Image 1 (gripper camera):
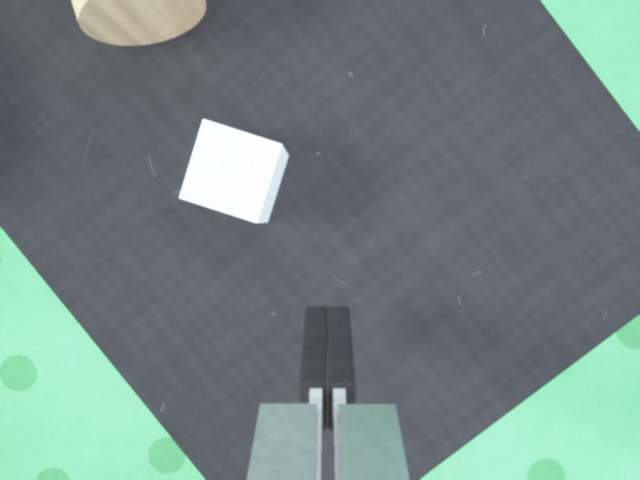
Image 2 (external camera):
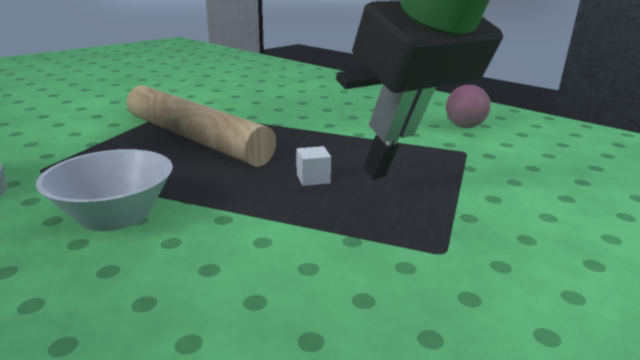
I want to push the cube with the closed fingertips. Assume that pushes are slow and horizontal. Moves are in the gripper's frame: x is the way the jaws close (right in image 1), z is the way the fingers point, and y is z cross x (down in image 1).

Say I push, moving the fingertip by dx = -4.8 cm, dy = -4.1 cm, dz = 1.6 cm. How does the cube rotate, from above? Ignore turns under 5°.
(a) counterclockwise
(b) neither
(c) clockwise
c

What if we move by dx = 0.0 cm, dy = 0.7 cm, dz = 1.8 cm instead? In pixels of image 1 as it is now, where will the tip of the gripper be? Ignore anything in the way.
(327, 314)

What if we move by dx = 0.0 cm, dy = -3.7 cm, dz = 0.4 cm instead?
(326, 214)
